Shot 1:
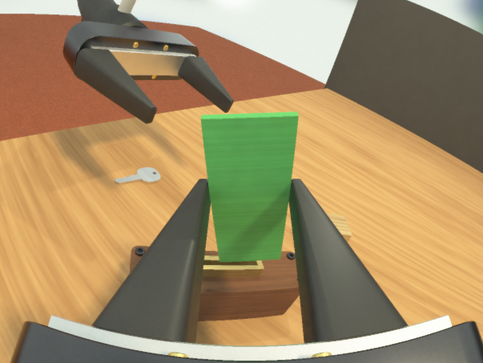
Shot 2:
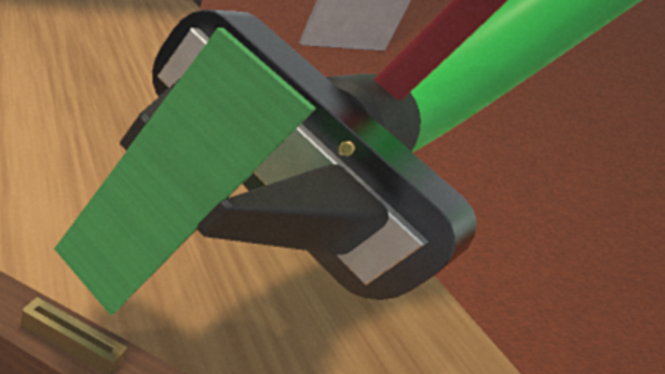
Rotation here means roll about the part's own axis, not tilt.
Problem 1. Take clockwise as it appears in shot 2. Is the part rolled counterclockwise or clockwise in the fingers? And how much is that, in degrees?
Counterclockwise, 4°

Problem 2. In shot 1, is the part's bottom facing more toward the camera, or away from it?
Away

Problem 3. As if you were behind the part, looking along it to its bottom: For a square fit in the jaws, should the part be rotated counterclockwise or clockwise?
Clockwise

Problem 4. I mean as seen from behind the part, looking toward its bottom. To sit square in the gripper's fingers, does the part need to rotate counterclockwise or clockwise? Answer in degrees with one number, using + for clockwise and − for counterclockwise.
4

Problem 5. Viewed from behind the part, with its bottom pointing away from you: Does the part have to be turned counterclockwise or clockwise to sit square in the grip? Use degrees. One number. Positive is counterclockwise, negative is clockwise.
-4
